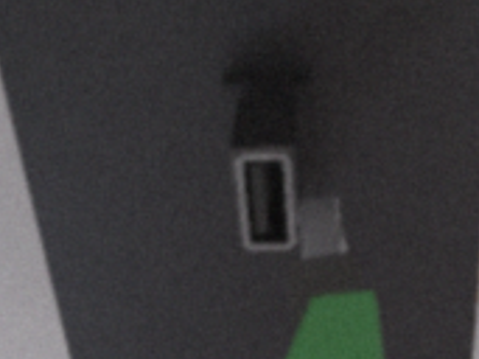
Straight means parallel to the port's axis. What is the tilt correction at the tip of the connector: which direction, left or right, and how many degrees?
Right, 4°

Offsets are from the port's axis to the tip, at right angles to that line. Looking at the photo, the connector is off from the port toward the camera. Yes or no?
Yes

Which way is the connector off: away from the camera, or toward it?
toward

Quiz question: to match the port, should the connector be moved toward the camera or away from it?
Away from it

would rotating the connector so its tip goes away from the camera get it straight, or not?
yes

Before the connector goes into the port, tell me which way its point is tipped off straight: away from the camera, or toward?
Toward

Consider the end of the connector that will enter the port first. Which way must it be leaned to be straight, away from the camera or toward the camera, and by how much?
Away from the camera, 5°

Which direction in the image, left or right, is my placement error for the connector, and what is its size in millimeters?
Right, 7 mm

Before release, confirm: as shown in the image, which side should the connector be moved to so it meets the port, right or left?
Left

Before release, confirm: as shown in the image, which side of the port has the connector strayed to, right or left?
Right

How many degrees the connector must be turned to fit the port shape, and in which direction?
7° clockwise

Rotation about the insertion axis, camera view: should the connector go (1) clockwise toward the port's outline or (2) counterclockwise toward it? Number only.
1
